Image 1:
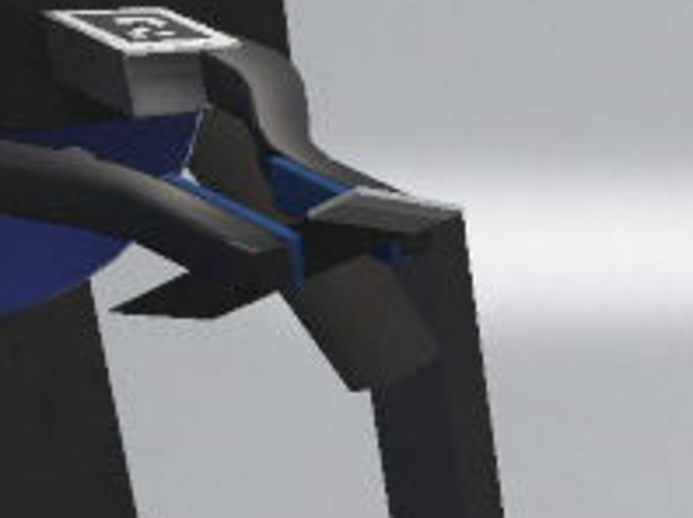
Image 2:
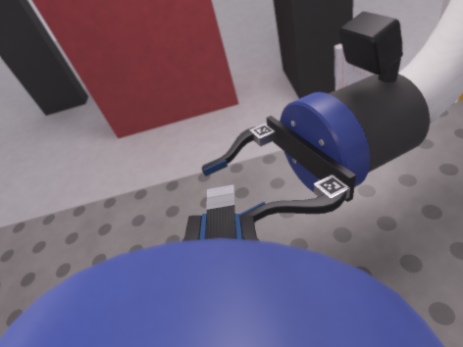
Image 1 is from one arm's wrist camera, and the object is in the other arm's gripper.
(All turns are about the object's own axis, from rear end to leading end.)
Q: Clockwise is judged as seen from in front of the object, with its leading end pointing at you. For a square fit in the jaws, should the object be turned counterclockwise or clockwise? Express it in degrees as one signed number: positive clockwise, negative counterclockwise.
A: -19
